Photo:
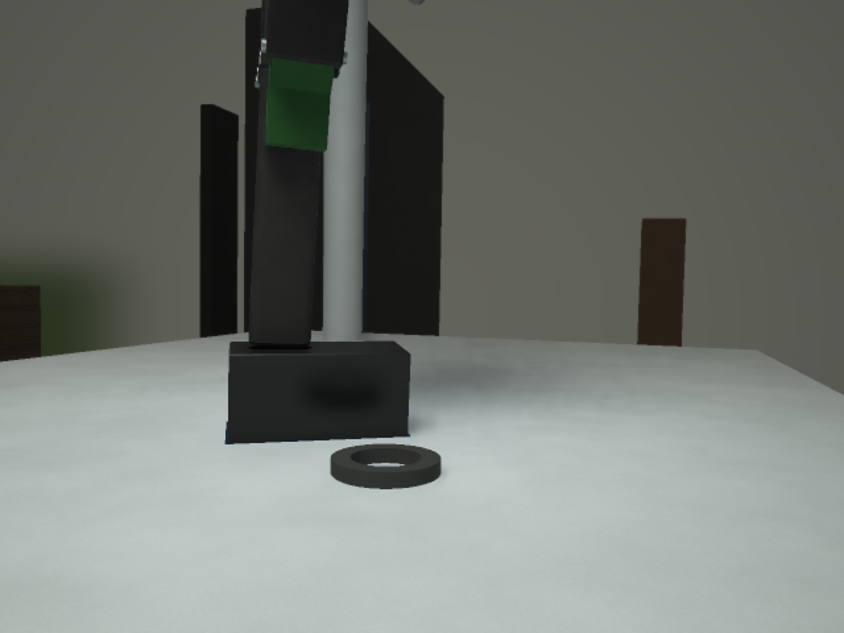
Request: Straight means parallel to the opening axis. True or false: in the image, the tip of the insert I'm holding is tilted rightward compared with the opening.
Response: False
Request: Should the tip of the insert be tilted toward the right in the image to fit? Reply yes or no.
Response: yes
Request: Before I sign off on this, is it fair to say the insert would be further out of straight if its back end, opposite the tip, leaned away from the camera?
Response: Yes
